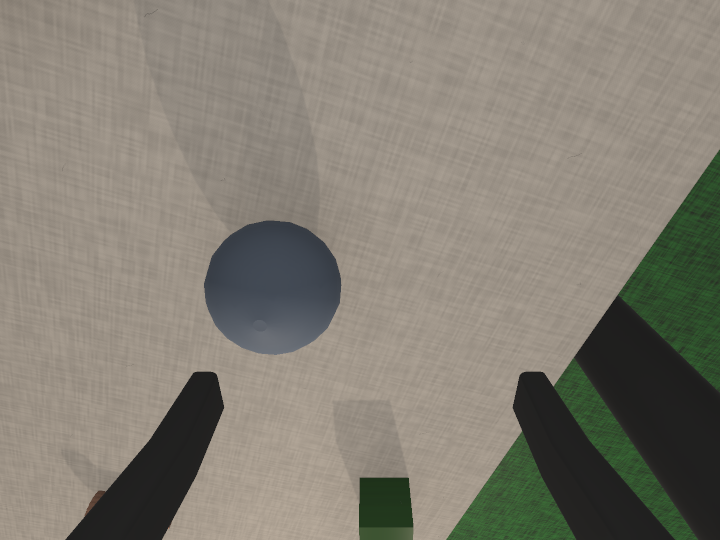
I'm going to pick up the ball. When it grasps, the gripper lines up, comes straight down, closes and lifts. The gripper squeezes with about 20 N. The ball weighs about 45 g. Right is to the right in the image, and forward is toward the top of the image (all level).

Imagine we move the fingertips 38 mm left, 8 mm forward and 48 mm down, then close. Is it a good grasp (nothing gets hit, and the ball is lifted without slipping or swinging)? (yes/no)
yes
